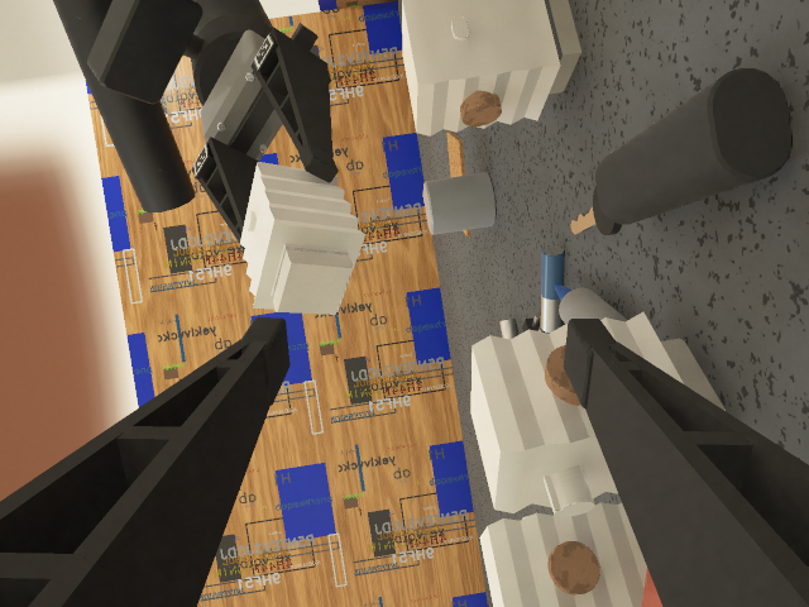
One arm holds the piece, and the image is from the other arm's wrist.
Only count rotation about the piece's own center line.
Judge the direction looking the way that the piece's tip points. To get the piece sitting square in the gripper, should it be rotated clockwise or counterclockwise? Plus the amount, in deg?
counterclockwise, 19 degrees
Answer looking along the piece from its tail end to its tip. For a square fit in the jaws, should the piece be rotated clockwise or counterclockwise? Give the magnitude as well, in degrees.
counterclockwise, 19 degrees
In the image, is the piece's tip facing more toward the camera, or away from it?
toward
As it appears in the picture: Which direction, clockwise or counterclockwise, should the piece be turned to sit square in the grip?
clockwise
